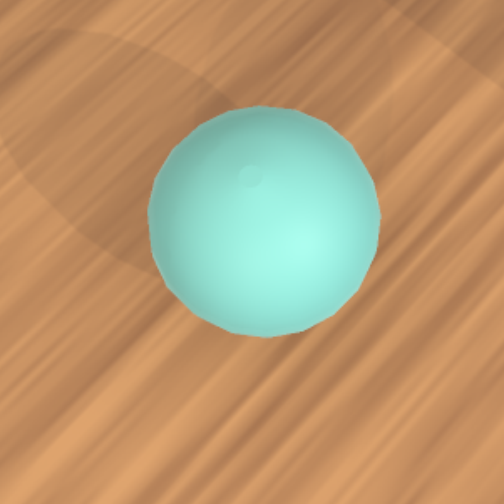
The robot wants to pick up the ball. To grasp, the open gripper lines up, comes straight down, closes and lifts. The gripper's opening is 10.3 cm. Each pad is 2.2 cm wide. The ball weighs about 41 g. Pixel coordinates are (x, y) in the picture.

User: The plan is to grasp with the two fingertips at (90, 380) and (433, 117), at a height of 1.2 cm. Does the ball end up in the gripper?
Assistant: Yes.
